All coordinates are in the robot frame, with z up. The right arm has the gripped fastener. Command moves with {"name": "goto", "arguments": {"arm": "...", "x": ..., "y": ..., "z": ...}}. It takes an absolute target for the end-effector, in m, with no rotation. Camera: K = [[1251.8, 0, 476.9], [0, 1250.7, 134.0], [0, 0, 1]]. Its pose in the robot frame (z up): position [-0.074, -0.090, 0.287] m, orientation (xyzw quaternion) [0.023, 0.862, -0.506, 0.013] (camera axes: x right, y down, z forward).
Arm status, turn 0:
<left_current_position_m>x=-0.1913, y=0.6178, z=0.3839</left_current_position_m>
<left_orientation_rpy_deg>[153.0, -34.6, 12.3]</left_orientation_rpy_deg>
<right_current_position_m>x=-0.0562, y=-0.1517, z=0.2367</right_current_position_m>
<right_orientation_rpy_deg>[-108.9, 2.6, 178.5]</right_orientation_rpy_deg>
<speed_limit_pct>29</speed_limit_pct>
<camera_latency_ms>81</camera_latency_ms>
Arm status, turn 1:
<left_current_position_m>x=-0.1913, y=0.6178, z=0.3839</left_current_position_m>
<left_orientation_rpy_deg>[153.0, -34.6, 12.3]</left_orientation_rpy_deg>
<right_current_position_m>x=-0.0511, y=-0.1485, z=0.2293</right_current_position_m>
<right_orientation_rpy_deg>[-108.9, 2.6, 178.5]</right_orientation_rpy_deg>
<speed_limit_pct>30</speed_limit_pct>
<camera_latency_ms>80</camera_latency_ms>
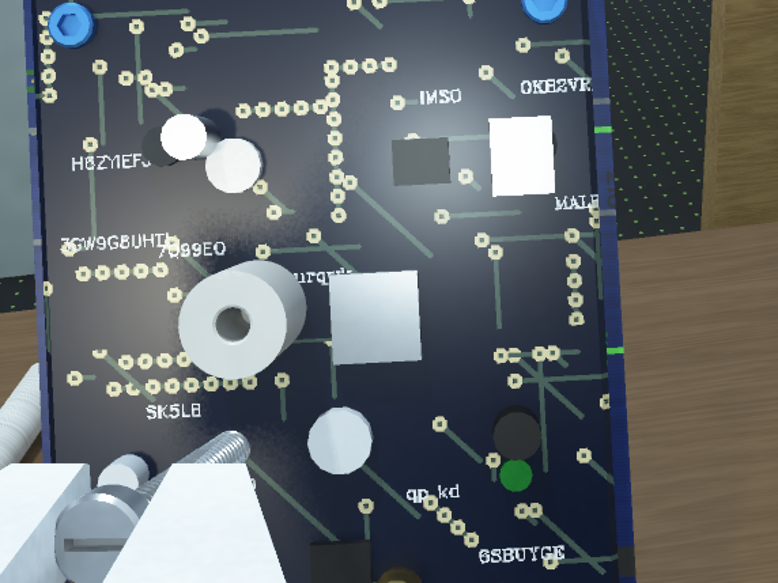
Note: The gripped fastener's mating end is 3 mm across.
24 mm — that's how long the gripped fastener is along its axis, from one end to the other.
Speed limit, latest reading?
30%
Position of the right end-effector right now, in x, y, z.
x=-0.0511, y=-0.1485, z=0.2293
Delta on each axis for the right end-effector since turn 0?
x=0.0051, y=0.0032, z=-0.0074
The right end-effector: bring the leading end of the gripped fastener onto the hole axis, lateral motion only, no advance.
{"name": "goto", "arguments": {"arm": "right", "x": -0.0429, "y": -0.1508, "z": 0.2332}}
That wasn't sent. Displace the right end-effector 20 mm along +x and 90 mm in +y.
{"name": "goto", "arguments": {"arm": "right", "x": -0.0311, "y": -0.0585, "z": 0.2293}}
